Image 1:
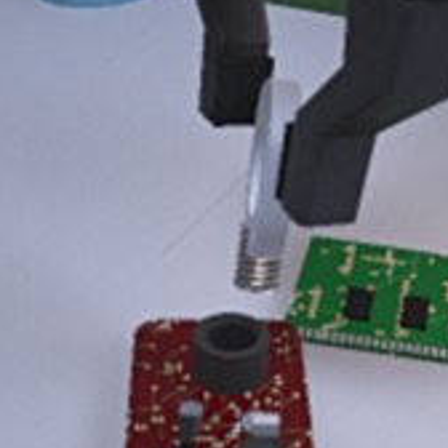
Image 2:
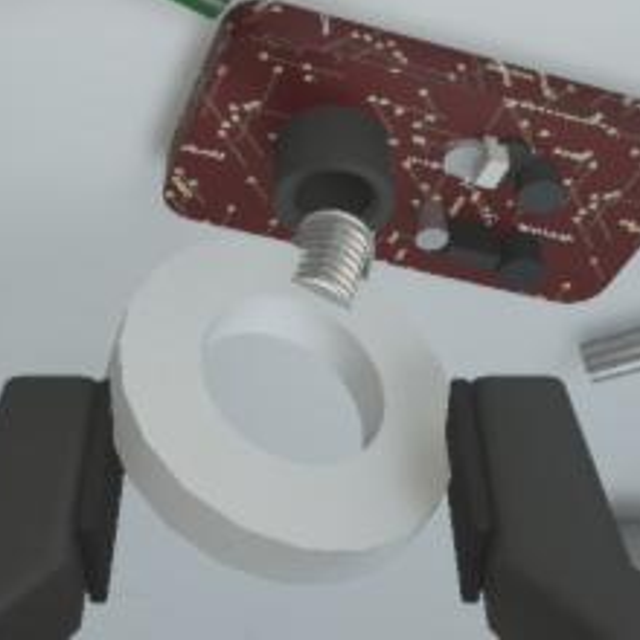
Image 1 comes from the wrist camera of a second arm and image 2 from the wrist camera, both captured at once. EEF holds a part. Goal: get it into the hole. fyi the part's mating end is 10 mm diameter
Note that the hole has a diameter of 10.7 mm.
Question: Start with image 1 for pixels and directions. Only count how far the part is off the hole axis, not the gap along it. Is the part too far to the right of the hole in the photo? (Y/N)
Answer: Y

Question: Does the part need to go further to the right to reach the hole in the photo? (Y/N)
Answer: N

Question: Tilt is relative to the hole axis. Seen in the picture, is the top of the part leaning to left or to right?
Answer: right

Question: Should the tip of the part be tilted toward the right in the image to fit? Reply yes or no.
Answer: yes

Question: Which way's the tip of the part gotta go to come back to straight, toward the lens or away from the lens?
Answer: Away

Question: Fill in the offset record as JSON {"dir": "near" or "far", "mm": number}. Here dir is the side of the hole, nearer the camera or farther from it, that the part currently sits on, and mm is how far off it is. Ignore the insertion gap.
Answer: {"dir": "far", "mm": 2}

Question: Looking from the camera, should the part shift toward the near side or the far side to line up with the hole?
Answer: Near side

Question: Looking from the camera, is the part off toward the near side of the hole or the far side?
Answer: Far side
